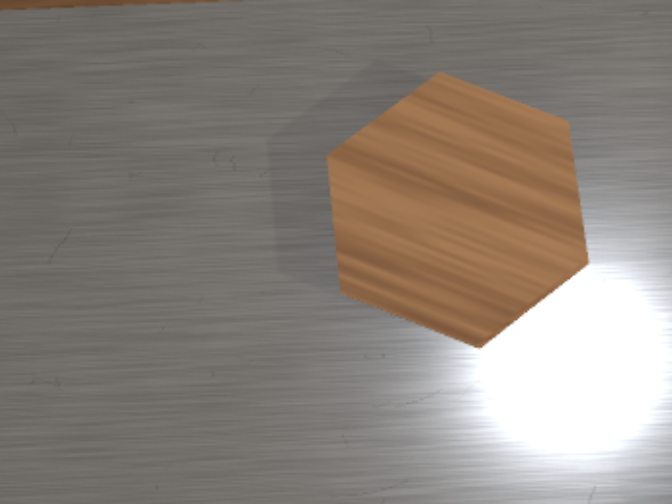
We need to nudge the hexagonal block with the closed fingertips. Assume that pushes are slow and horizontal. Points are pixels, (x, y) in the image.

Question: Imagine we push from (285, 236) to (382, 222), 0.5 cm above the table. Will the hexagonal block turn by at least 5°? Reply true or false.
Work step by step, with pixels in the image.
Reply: In the image, it goes mostly right.
The center of mass is at (459, 210).
The push's line passes through the center of mass.
Pushing right, through the center of mass, slides it with almost no turn.
Answer: false
